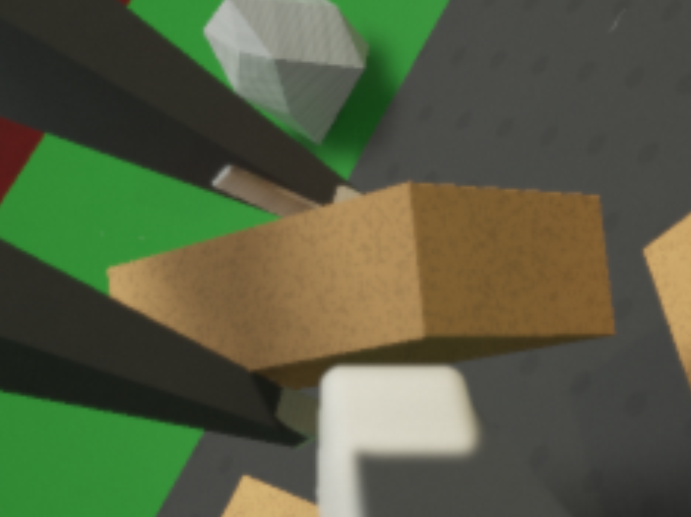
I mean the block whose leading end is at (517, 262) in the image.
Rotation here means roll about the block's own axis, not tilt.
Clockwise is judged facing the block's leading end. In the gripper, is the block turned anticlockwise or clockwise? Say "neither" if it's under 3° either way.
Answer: Anticlockwise
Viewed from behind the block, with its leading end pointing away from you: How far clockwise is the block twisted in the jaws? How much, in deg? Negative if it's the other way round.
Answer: +28
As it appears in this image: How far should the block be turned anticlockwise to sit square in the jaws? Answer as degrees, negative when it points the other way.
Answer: -28
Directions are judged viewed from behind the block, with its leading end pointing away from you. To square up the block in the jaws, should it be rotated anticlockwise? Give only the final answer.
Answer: Yes
